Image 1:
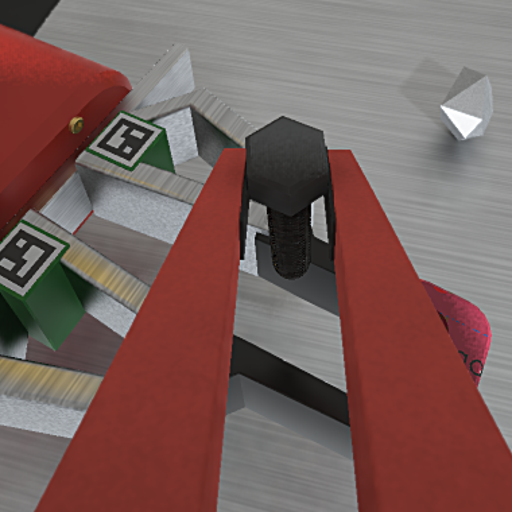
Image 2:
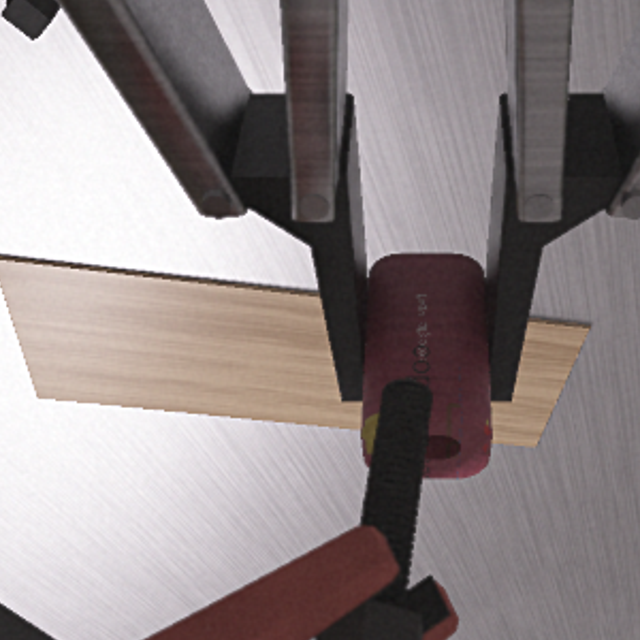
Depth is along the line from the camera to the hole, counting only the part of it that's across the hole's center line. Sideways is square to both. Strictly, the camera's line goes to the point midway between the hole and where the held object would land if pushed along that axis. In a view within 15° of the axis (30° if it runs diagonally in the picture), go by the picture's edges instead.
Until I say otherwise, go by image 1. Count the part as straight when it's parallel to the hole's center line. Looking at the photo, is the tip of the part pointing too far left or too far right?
It's pointing too far right.

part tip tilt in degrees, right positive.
2

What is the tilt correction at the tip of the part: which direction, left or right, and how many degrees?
Left, 2°

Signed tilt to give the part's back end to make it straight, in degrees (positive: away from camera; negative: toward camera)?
+6°

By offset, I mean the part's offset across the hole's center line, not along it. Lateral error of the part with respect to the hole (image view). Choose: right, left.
Left

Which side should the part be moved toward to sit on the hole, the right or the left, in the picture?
right
